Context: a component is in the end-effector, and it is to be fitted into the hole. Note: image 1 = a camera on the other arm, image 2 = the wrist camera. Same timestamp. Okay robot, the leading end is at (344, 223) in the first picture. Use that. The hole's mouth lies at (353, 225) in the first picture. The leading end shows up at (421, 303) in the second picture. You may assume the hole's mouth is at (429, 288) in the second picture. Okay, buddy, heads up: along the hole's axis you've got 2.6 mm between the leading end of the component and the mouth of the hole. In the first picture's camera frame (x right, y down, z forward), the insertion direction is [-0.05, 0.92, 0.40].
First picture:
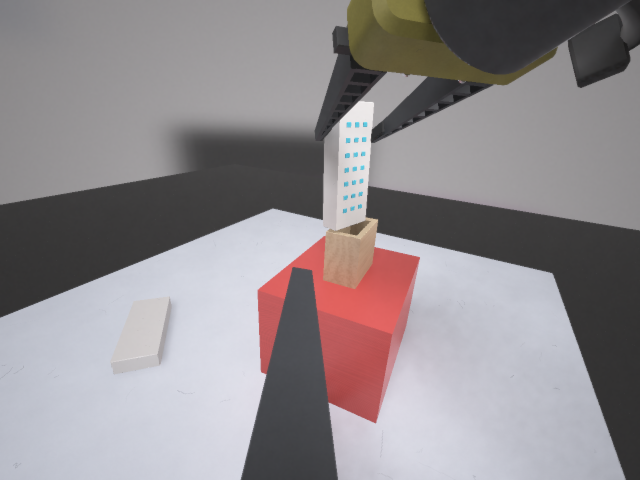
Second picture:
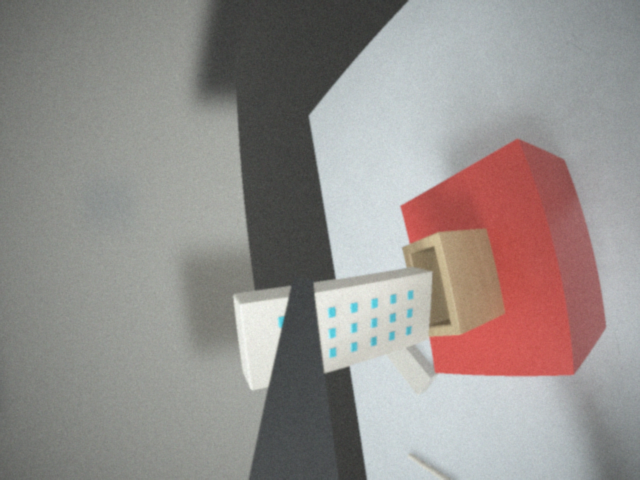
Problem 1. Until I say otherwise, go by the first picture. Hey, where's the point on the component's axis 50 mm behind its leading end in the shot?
(347, 171)
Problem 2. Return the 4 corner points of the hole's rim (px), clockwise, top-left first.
(334, 230), (351, 216), (370, 220), (356, 235)
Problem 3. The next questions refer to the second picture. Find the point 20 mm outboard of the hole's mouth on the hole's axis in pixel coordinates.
(405, 294)
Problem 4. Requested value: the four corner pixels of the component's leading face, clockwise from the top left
(414, 267), (432, 272), (427, 338), (411, 330)
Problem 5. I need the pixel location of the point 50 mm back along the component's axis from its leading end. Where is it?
(350, 321)
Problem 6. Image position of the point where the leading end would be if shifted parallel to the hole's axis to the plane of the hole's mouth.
(424, 302)
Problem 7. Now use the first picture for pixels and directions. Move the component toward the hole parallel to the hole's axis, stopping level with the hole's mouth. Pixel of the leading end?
(344, 226)
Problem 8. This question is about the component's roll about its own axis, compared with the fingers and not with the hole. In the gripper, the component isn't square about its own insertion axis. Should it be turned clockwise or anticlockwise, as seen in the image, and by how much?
clockwise, 26.3°
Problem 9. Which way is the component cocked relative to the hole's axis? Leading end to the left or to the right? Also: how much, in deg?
right, 2.2°
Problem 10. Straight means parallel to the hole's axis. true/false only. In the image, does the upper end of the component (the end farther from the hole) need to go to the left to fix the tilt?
false
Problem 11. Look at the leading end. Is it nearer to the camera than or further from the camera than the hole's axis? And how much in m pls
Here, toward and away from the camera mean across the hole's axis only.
nearer, 0.0053 m
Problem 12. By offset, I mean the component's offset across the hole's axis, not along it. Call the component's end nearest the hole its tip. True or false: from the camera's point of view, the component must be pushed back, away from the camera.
True
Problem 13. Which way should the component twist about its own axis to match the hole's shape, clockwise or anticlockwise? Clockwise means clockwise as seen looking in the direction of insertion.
anticlockwise
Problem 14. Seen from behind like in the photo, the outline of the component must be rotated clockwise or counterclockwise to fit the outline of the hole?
counterclockwise
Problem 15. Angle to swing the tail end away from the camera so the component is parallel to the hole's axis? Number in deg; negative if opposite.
-0.8
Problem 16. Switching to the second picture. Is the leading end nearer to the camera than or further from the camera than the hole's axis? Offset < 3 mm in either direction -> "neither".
further
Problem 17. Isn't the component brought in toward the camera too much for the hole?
No
